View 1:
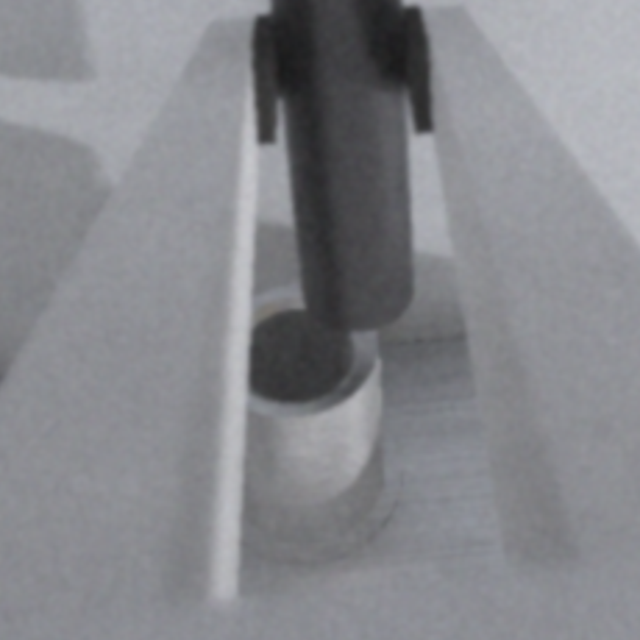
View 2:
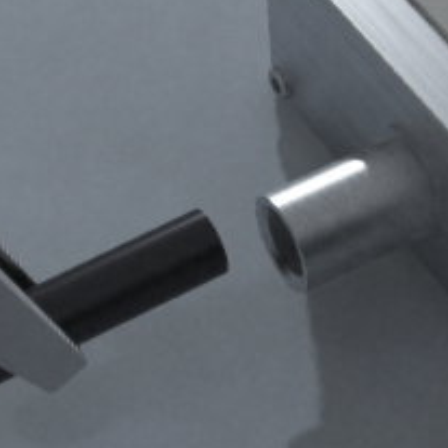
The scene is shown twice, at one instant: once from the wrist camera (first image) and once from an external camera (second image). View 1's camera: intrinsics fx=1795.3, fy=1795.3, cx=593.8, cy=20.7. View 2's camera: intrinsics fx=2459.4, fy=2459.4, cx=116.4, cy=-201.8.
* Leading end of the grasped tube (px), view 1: (358, 287)
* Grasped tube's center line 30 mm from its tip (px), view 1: (342, 83)
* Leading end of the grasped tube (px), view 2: (210, 240)
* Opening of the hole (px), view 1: (296, 349)
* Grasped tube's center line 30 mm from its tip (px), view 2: (52, 317)
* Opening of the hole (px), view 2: (280, 244)
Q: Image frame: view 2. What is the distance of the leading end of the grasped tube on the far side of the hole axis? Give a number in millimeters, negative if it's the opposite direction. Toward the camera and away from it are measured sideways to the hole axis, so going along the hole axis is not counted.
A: +4.5
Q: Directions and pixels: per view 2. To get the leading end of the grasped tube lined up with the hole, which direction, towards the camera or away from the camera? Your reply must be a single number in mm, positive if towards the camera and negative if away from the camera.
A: +4.5
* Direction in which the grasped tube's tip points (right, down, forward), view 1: [-0.04, 0.74, 0.67]
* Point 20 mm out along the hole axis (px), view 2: (175, 292)
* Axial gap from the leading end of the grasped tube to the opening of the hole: 9.6 mm
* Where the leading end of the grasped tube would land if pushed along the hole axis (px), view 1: (361, 342)
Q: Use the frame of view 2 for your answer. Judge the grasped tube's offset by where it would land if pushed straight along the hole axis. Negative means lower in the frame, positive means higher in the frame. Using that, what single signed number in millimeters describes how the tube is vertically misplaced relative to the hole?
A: +5.3 mm
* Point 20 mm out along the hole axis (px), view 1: (284, 230)
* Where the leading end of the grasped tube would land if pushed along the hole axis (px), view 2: (260, 218)
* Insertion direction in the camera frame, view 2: [0.89, -0.34, 0.31]
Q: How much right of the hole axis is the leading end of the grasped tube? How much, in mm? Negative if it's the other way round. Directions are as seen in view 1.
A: +7.0
